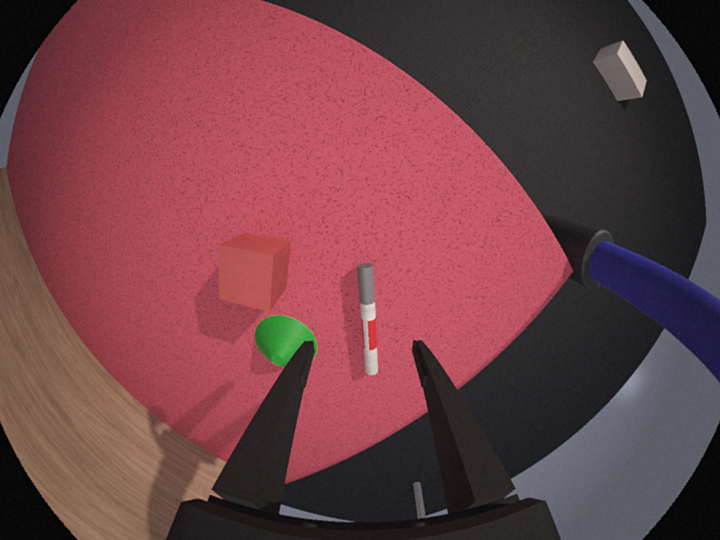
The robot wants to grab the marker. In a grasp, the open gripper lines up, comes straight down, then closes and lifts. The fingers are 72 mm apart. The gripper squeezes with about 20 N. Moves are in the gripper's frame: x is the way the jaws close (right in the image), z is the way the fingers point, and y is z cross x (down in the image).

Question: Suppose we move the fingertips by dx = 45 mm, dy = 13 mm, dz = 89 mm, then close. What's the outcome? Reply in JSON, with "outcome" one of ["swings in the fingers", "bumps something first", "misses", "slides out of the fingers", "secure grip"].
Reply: {"outcome": "bumps something first"}
